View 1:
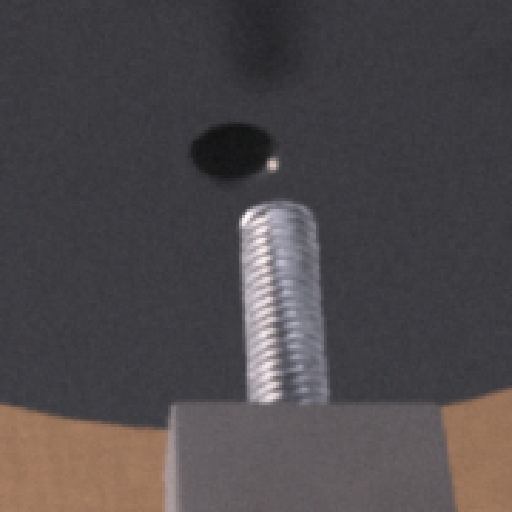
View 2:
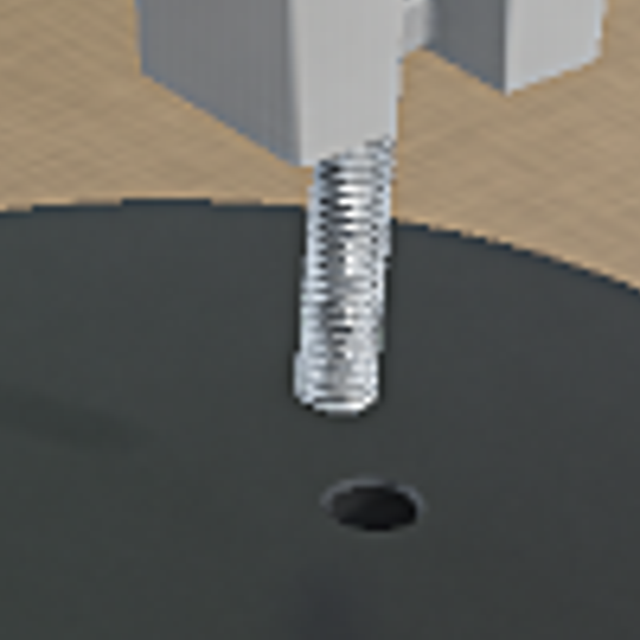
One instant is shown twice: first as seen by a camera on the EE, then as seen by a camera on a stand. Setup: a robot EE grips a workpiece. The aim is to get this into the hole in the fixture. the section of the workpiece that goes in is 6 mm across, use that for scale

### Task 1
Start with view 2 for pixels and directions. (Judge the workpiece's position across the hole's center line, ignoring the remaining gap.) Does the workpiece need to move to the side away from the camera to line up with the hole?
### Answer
No
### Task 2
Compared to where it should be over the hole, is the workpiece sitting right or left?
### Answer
left
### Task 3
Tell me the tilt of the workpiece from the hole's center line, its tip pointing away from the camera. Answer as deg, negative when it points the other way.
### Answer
-1
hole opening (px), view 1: x=233, y=156
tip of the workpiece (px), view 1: x=277, y=223
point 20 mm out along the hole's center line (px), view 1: x=244, y=351
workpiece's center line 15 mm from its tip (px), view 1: x=287, y=378
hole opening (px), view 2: x=373, y=503
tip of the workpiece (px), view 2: x=335, y=394
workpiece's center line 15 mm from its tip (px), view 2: x=349, y=213
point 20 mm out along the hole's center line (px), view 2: x=387, y=268
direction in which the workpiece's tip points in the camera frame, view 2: [-0.06, 0.80, 0.60]
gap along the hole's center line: 0.86 cm
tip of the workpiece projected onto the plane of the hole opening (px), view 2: x=330, y=493
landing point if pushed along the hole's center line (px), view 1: x=271, y=142
